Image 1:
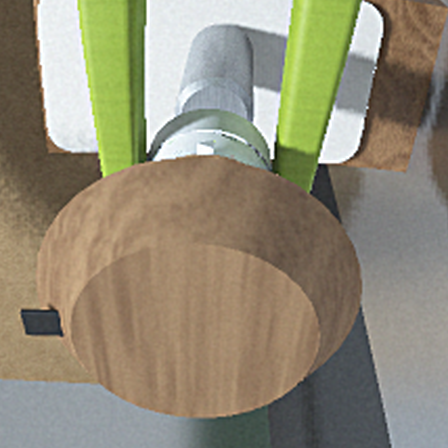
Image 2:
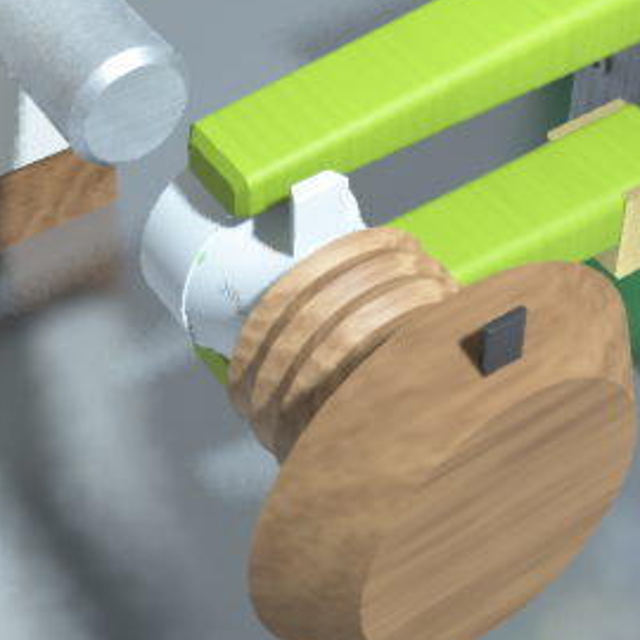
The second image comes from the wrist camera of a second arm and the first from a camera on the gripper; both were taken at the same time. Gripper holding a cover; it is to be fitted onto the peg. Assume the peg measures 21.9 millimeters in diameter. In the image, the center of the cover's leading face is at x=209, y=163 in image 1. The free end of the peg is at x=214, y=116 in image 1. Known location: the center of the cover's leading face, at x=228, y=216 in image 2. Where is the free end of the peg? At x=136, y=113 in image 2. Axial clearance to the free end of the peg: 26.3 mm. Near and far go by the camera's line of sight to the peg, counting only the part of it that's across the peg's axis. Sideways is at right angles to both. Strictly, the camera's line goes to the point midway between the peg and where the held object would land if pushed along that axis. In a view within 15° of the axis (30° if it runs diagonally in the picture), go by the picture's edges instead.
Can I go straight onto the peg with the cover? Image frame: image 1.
Yes. It's lined up and straight, so push it straight on.
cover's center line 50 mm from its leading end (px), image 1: x=196, y=306
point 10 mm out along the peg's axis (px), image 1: x=212, y=132
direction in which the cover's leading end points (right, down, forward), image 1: [-0.04, -0.76, 0.65]
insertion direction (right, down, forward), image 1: [-0.03, -0.76, 0.65]
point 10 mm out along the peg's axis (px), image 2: x=169, y=150
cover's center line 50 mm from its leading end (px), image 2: x=455, y=467
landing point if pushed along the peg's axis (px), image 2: x=136, y=113
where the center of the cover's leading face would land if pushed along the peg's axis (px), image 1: x=214, y=116
